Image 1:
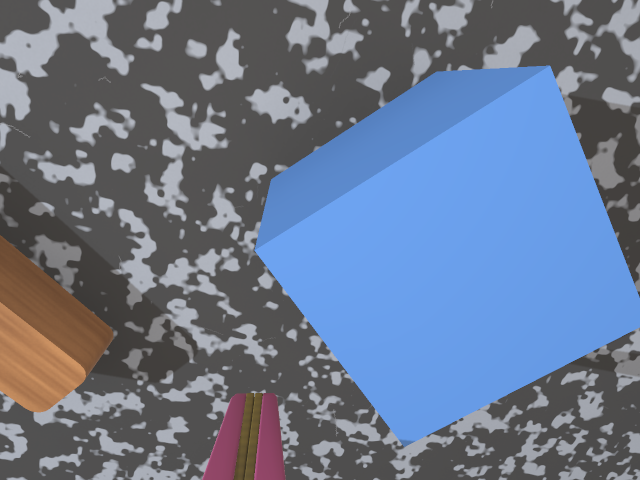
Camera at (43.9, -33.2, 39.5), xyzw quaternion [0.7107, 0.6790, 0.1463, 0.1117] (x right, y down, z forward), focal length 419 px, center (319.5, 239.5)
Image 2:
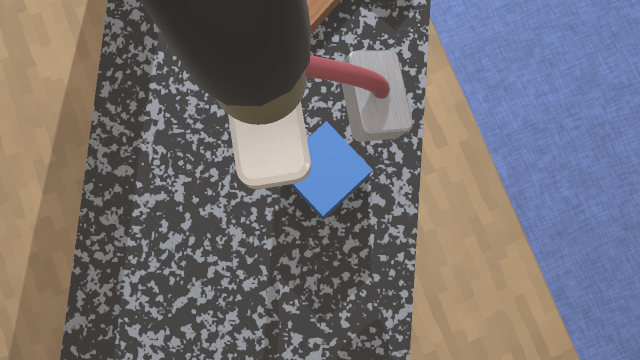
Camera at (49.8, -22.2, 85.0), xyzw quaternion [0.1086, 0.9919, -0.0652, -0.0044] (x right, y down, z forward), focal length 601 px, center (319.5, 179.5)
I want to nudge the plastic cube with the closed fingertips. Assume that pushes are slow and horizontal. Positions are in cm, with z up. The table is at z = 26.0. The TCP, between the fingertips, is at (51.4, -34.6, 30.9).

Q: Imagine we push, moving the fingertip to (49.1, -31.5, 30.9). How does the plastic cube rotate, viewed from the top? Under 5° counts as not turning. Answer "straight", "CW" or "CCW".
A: straight
